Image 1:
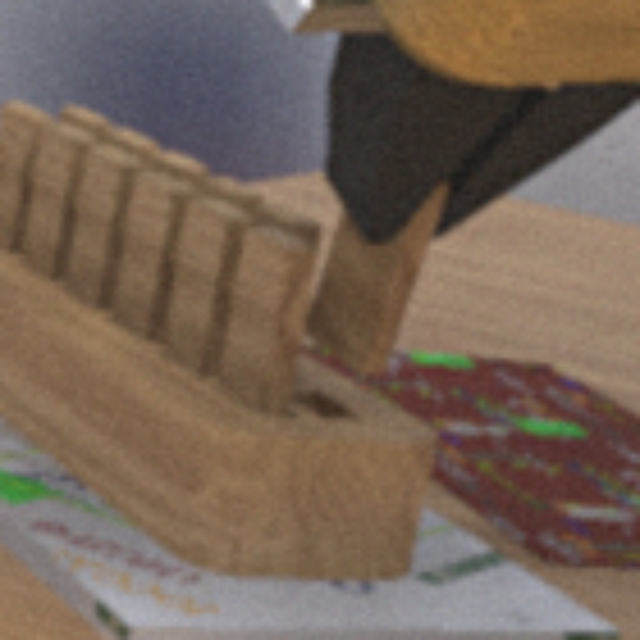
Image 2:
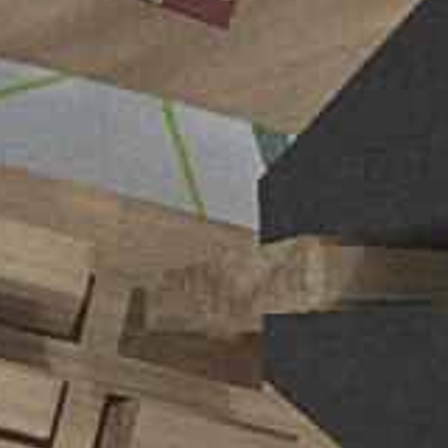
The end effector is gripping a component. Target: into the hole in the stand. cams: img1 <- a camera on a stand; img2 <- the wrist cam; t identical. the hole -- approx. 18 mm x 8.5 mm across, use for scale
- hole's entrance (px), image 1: (320, 404)
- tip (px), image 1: (341, 355)
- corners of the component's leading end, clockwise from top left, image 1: (307, 336), (325, 334), (376, 374), (358, 376)
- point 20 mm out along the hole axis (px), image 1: (342, 289)
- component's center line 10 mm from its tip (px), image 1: (359, 303)
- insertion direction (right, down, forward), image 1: [-0.14, 0.95, 0.27]
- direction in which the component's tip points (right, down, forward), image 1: [-0.21, 0.85, 0.48]
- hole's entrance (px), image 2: (197, 339)
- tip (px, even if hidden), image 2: (207, 304)
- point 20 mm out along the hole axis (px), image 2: (231, 319)
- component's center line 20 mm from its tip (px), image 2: (295, 290)
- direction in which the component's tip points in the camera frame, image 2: [-0.24, -0.01, 0.97]
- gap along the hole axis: 8 mm
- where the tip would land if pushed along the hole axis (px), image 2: (194, 314)
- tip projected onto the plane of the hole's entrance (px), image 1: (332, 403)
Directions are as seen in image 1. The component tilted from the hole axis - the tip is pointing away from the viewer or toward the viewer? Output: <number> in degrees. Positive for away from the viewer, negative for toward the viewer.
12
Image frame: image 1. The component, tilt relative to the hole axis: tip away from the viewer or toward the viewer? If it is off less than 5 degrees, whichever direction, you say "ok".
away
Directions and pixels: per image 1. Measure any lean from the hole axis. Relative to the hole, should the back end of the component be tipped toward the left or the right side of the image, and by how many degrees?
Toward the left side, 7 degrees
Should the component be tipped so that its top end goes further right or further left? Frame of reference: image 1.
left
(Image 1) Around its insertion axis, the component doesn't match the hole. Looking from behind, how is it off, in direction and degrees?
Counter-clockwise by 16°
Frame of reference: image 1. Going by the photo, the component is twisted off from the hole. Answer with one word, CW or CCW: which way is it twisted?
CCW
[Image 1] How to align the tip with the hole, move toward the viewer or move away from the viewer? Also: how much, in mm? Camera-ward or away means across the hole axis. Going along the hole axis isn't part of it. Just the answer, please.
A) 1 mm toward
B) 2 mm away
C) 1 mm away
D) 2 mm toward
D
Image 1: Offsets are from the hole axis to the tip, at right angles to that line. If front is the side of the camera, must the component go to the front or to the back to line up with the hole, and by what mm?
To the front, 2 mm.
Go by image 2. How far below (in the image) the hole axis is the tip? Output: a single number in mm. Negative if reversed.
-3
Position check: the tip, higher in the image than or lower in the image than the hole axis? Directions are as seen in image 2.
higher
